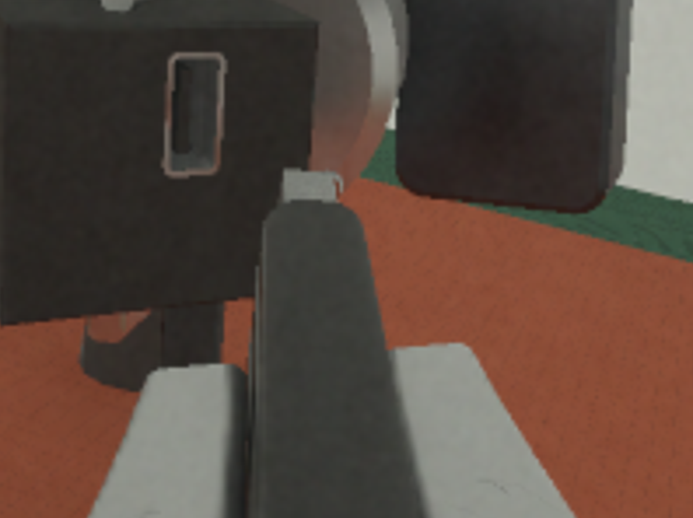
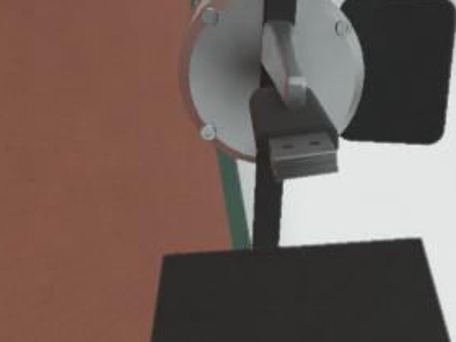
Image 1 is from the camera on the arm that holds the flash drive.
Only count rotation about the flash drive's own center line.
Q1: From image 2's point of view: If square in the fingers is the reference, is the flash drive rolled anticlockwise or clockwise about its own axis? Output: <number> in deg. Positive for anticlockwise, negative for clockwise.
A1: 10
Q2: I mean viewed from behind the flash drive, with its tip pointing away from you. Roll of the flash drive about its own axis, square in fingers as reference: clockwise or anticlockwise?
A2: clockwise
